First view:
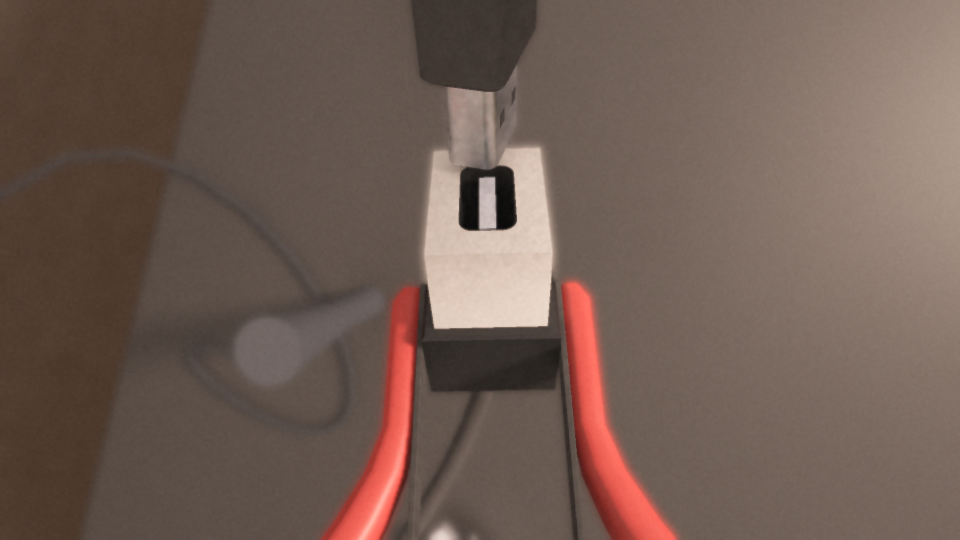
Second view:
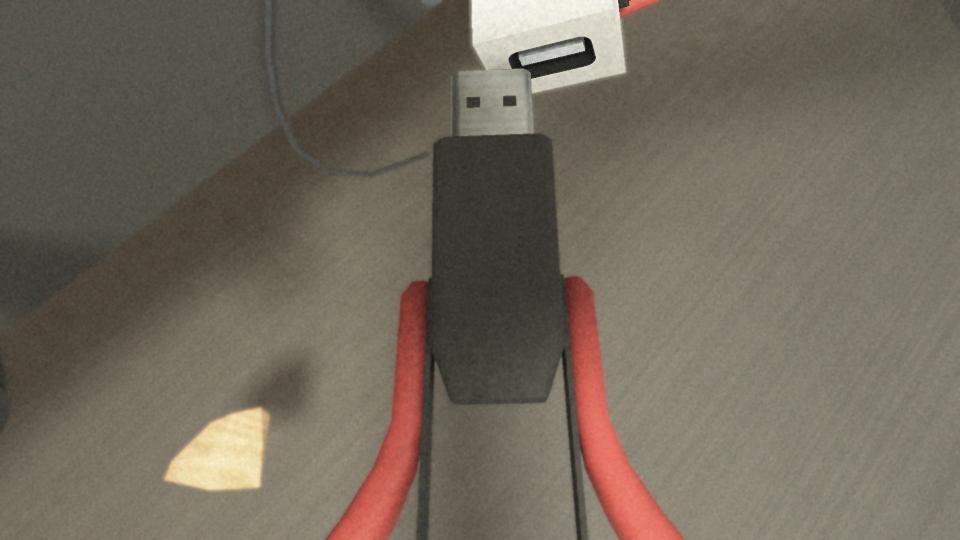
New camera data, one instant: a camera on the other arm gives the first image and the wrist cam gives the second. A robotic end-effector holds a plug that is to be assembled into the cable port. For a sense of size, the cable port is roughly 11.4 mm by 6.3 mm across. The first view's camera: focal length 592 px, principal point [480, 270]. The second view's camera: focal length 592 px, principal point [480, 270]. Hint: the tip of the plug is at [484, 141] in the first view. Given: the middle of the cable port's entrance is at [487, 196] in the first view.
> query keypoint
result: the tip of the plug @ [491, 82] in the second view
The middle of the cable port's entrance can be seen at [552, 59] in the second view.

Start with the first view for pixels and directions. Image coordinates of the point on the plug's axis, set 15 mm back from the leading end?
[479, 19]

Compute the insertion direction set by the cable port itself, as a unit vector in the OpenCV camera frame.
[0.04, 0.69, 0.72]

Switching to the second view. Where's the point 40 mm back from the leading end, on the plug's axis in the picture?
[498, 364]

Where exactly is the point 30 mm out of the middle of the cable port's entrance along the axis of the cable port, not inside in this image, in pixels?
[565, 266]

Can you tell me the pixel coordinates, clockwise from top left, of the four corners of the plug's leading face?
[450, 70], [531, 66], [529, 93], [453, 96]

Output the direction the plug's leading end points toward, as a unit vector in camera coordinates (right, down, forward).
[-0.02, -0.95, 0.32]

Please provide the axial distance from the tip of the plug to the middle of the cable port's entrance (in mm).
1.2 mm

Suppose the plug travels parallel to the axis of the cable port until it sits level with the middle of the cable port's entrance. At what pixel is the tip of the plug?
[490, 75]

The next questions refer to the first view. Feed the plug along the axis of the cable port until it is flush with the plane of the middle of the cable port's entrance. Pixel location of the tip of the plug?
[484, 150]

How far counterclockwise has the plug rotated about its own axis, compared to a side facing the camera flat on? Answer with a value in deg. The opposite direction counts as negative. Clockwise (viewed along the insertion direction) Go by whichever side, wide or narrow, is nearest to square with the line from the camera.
-18.3

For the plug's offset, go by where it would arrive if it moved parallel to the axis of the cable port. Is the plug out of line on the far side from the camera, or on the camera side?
On the far side from the camera, 8.9 mm.

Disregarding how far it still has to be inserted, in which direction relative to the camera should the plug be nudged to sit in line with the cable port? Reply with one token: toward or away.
toward

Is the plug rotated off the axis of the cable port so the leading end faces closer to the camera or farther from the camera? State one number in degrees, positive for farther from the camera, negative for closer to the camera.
0.0

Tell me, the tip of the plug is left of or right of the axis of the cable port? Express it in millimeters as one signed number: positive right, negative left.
-0.1

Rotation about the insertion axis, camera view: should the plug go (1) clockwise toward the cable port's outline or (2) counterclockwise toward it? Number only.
2
